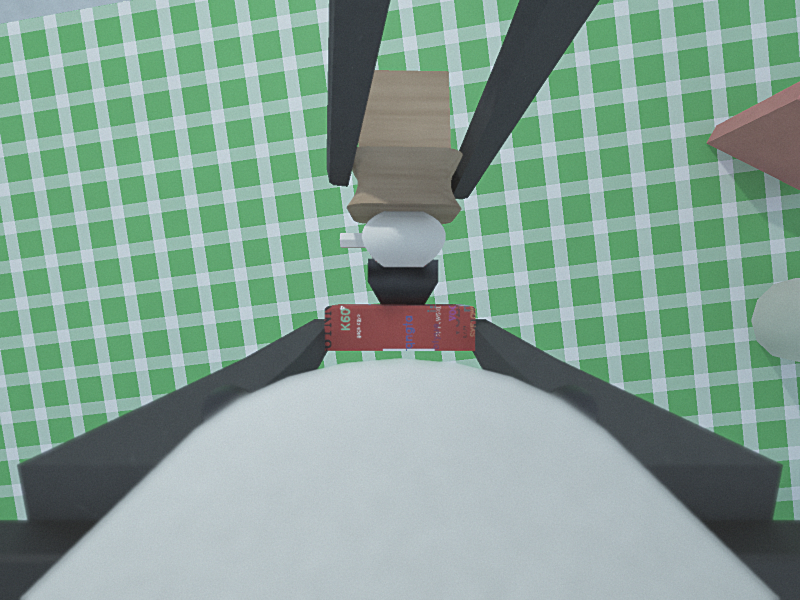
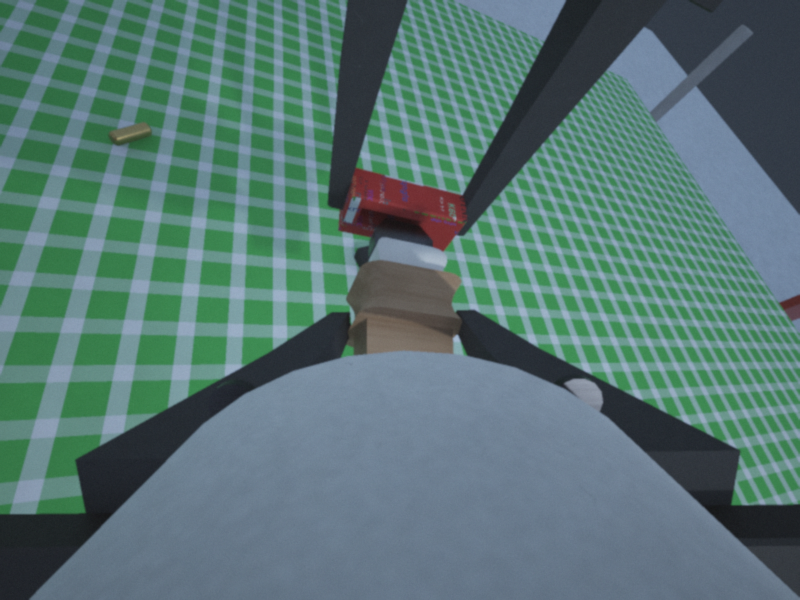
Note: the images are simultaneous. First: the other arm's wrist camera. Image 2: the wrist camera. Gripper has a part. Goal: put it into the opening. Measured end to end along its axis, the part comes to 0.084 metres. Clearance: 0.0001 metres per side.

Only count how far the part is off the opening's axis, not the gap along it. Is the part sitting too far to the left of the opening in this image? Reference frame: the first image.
Yes
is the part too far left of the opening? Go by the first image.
yes
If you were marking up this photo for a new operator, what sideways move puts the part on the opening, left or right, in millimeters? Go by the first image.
Right, 6.0 mm
